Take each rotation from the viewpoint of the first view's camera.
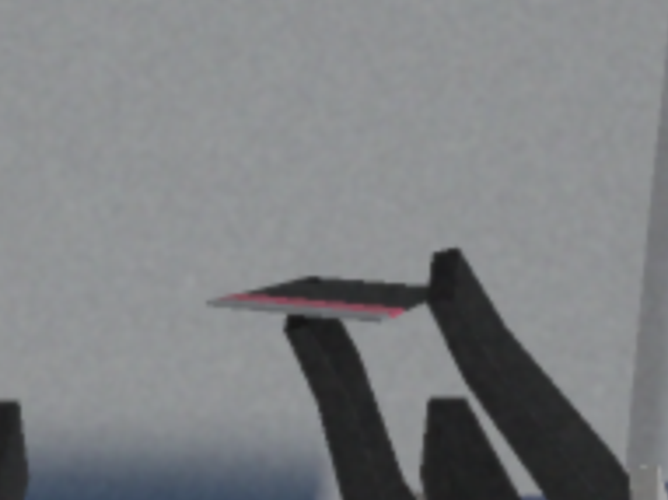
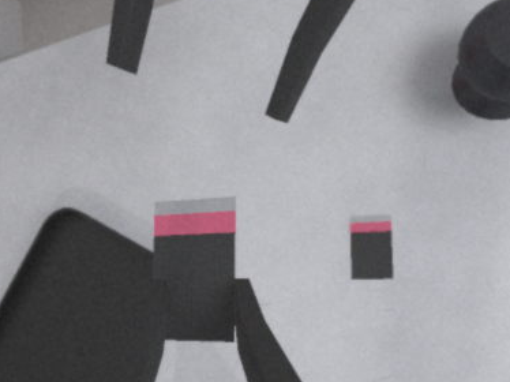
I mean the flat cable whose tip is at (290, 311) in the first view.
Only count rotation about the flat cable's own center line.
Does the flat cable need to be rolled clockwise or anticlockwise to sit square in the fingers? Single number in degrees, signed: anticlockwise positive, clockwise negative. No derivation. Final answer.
16
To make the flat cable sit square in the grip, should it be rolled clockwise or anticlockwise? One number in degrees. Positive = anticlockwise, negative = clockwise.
16
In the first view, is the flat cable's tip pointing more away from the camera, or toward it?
toward
